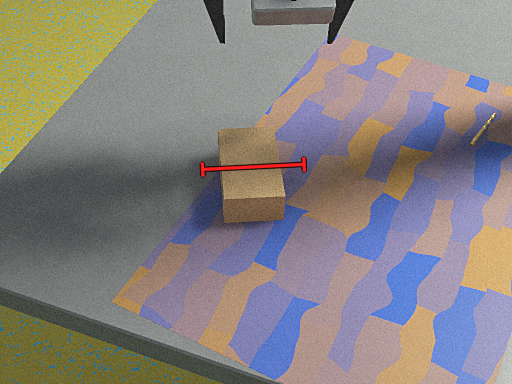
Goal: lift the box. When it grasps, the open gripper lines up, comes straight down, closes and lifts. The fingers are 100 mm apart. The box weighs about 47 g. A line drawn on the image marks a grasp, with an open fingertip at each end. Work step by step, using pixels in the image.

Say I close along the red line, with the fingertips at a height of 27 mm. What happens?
Open fingertips: (202, 169) and (304, 164)
Way in: clear.
The fingers overlap it by 5 mm from their tips.
Width at the pads: 56 mm
Once gripped, the pads press on it head-on.
Weight: about 47 g
Center of mass: (249, 173), 3 mm horizontally from the middle of where it's gripped
The pads can hold that.
Answer: It's held firmly, and lifts cleanly.
